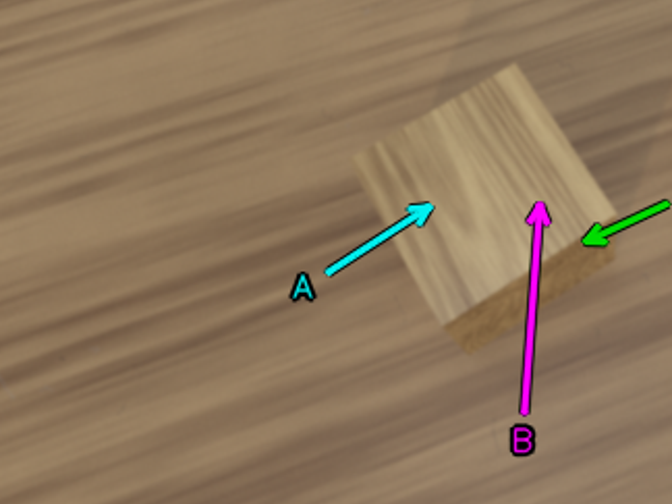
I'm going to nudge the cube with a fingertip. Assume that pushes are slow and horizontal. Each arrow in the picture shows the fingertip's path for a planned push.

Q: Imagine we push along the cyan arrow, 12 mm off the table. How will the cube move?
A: It slides, and turns clockwise by about 15° (seen from above).
